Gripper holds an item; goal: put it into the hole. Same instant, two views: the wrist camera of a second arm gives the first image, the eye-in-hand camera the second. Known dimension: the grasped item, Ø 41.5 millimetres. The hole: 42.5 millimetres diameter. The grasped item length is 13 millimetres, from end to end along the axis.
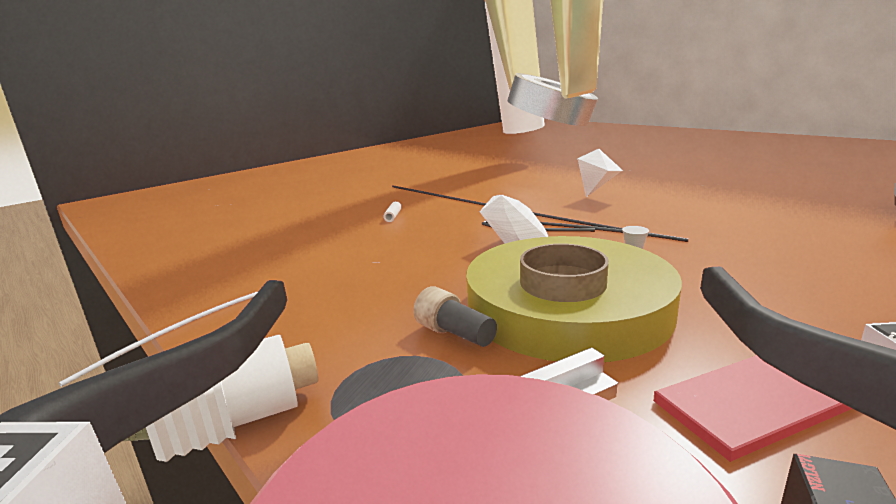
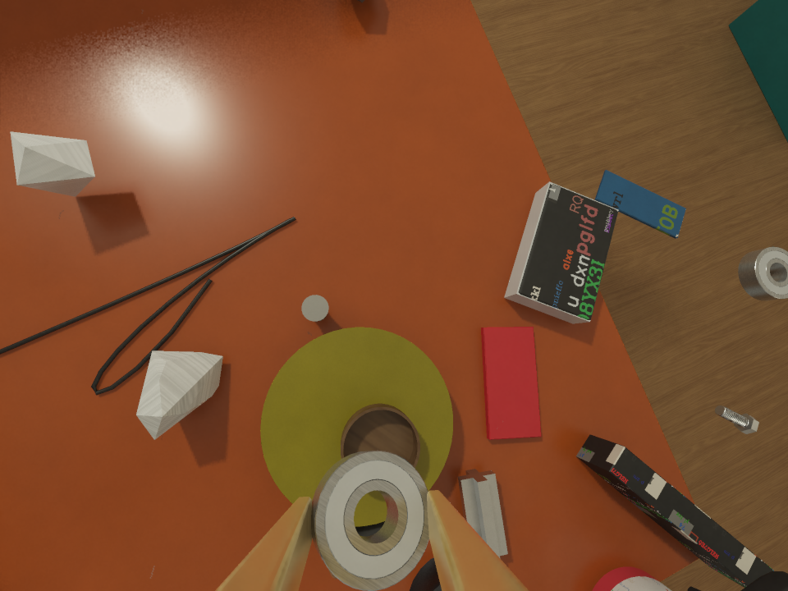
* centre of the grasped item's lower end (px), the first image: [547, 112]
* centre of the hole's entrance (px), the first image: [563, 258]
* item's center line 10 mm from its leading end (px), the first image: [554, 91]
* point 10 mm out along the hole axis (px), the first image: [564, 241]
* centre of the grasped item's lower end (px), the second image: [366, 511]
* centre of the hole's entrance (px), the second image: [380, 448]
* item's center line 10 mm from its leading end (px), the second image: [374, 515]
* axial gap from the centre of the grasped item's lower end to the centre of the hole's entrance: 74.7 mm
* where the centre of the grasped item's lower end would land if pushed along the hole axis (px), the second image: [358, 455]
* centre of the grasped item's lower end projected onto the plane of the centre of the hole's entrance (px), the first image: [545, 252]
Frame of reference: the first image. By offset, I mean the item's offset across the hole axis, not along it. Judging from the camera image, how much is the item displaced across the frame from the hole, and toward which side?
9.9 mm toward the left
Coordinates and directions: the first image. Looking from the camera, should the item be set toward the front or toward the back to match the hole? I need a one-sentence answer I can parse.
It should be set toward the front.
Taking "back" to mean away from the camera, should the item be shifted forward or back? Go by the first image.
forward
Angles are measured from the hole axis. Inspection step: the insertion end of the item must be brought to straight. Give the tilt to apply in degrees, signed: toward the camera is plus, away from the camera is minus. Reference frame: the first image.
2°
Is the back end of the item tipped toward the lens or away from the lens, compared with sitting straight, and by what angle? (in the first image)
Toward the lens, 2°
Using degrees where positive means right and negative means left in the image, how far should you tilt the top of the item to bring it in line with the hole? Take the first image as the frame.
-18°
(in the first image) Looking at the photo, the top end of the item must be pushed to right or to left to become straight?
left
